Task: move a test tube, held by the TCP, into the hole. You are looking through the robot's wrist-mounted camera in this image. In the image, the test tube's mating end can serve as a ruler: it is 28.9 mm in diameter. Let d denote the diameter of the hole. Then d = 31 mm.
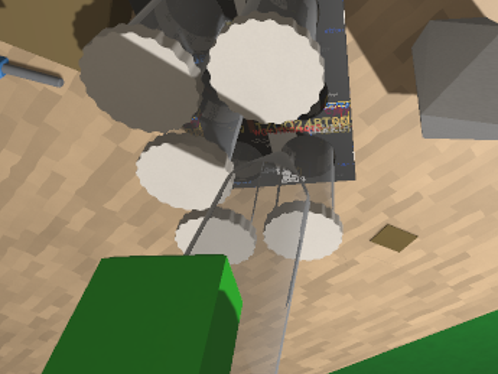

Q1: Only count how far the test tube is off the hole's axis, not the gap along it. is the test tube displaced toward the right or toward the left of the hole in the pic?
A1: toward the left
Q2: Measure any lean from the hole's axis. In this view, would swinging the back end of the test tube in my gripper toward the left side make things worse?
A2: Yes
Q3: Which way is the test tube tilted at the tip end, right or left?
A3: Right
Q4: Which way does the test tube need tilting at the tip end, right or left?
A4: Left
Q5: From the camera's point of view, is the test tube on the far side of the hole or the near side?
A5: The near side
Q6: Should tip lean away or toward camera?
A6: toward
